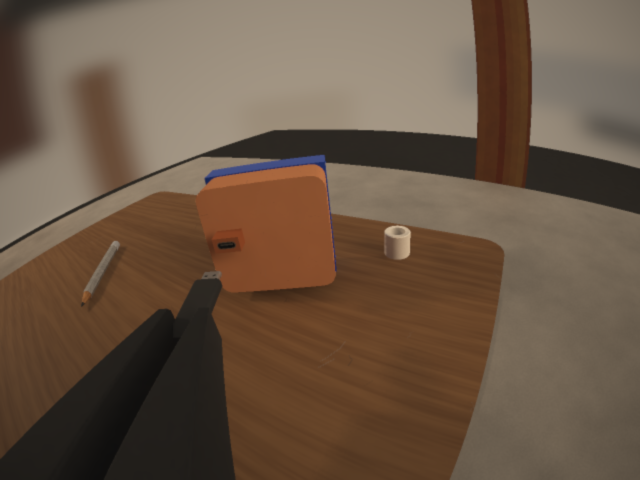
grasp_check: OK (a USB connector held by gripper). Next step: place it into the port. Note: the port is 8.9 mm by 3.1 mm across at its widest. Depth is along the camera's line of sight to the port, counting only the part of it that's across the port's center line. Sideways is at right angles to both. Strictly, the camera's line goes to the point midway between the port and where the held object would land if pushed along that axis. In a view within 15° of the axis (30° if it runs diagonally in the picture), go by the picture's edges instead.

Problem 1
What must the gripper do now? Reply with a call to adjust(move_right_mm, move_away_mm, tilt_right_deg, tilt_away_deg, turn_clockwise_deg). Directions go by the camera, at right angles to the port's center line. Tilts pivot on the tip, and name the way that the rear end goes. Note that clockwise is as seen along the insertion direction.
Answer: adjust(-0.2, 0.2, 0, 0, 0)

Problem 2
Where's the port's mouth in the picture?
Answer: (226, 245)

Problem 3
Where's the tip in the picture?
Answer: (213, 273)

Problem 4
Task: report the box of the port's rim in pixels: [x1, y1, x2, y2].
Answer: [218, 242, 235, 248]

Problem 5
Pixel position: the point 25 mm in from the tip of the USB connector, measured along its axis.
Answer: (195, 312)

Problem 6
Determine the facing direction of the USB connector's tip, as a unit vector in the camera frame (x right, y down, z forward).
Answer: [-0.01, -0.48, 0.88]

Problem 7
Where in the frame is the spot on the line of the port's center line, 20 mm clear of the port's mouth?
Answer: (215, 268)

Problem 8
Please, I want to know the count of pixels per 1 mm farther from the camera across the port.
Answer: 1.7

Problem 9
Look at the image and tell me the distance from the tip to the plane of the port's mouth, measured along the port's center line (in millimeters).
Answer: 24 mm

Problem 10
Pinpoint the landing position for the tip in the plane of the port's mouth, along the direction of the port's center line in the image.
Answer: (226, 245)
